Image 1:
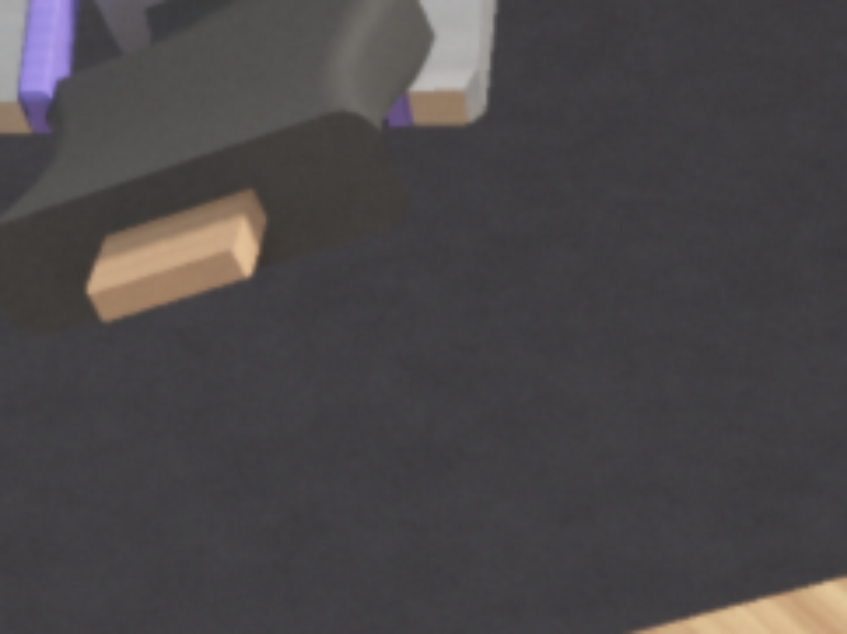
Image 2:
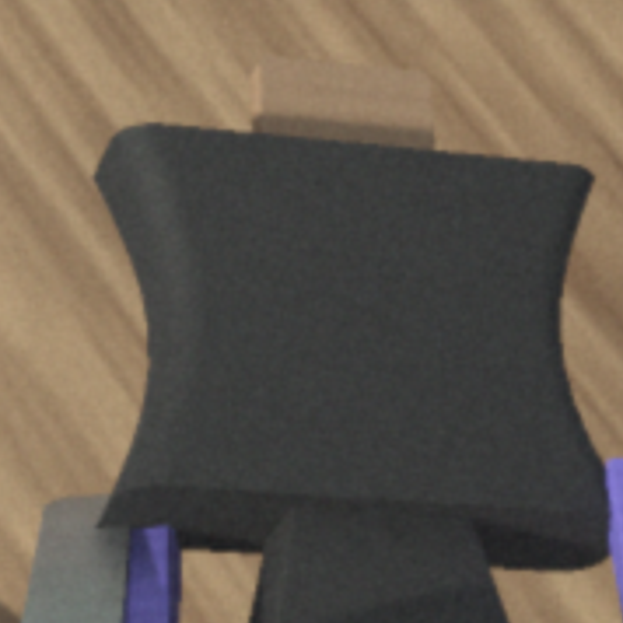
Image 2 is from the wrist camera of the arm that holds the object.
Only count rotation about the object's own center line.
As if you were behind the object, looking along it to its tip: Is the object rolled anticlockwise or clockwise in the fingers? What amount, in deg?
Clockwise, 19°
